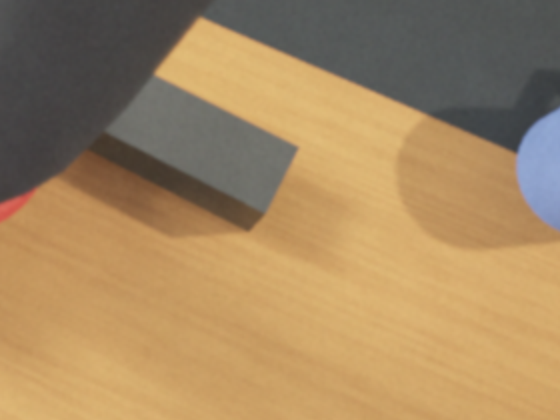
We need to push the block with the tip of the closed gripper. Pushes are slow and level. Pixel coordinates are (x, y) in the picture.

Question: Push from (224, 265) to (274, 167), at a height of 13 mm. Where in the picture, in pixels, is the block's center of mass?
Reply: (176, 143)

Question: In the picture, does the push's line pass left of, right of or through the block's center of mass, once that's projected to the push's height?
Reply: Right of it

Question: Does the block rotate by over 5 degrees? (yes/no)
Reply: yes
